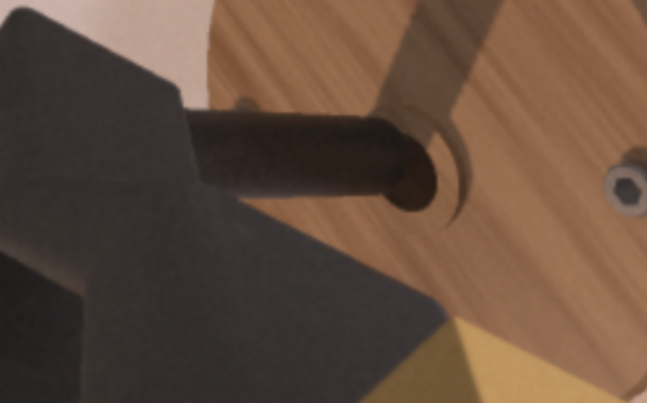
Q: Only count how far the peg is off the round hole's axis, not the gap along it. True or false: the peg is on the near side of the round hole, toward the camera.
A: False
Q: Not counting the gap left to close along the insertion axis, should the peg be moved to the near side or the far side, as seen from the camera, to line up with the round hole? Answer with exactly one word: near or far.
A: near
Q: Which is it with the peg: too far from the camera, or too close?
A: Too far from the camera, 1.2 mm.
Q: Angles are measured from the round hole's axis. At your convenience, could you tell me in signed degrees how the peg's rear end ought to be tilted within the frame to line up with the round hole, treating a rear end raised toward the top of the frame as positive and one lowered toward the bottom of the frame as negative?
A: -13°
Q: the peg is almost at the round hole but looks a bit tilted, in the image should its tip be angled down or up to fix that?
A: its tip should be angled up.
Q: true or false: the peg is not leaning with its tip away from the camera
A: false
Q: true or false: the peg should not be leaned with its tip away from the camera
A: true
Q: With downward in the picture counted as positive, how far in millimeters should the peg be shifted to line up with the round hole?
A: +3.1 mm
